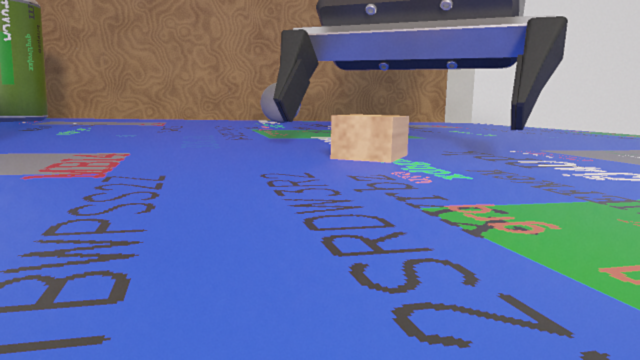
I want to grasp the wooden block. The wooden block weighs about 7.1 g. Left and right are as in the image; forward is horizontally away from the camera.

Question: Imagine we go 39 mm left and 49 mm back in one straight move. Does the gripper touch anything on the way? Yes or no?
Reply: No
